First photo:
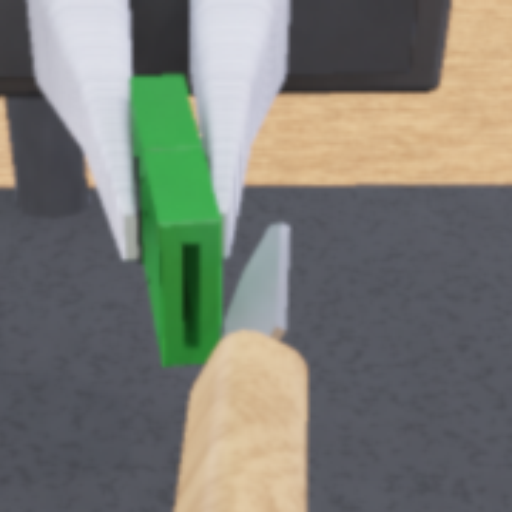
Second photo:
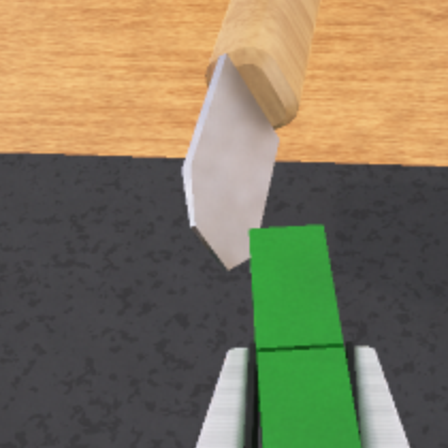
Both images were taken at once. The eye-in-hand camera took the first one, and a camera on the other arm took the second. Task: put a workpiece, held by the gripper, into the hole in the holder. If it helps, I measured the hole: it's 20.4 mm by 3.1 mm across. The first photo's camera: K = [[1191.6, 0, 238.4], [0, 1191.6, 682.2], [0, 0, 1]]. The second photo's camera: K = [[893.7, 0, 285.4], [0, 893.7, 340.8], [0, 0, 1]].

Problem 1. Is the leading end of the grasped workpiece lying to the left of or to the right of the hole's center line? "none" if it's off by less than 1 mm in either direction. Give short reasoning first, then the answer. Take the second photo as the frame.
Tip at [209, 249], hole at [287, 299]
Gap along the axis ≈ 1.8 mm
Pushed straight in, it lands at [210, 256]
Its miss has a component of 74.7 px to the left
Scale that way ≈ 6.74 px/mm
Offset = 74.7 / 6.74 = 11.1 mm
So: Left
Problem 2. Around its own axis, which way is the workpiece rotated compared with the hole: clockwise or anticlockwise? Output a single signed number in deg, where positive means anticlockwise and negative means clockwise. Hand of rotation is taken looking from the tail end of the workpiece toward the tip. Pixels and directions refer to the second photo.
-27
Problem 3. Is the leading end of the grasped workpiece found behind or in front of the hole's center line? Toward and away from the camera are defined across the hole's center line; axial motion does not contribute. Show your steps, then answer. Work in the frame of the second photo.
The second photo: tip at [209, 249], hole at [287, 299]
The first photo: tip at [258, 250], hole at [191, 297]
Let g be the gap along the axis, d the offset away from the second photo's camera, and s the offset to the right in the second photo
s ≈ -11.1 mm
In the second photo it looks 8.5 mm out along the axis: 0.66 g - 0.75 d - 0.05 s = 8.5
In the first photo it looks -4.8 mm out along the axis: 0.54 g + 0.83 d - 0.15 s = -4.8
Solving: g = 1.8 mm, d = -9.0 mm
So: In front
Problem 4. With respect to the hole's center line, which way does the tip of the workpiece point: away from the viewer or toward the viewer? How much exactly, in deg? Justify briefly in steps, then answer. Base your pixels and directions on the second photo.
Tip at [209, 249]
50 mm back along its center line: [259, 67]
If it were straight, that would be at [207, 84]
The difference has a component of 17.6 px toward the viewer
At about 5.03 px/mm, that's 17.6 / 5.03 = 3.5 mm
Its tail end leans asin(3.5 / 50) = 4° that way, so its tip points away from the viewer
So: Away, 4 degrees
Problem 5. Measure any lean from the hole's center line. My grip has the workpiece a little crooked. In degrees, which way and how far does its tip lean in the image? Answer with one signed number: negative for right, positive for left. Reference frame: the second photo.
11°
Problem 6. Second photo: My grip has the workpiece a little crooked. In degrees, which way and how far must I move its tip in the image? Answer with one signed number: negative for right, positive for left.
-11°
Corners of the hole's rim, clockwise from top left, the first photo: [181, 243], [199, 242], [200, 347], [183, 349]
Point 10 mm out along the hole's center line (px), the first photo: [198, 331]
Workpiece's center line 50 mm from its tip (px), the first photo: [245, 421]
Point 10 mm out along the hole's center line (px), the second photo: [283, 258]
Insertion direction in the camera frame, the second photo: [0.07, 0.69, -0.72]
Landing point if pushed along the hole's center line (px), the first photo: [256, 245]
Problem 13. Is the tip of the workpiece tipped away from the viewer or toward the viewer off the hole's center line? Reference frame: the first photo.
Away
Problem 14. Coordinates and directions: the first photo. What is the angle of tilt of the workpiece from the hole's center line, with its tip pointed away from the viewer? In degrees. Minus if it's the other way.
+7
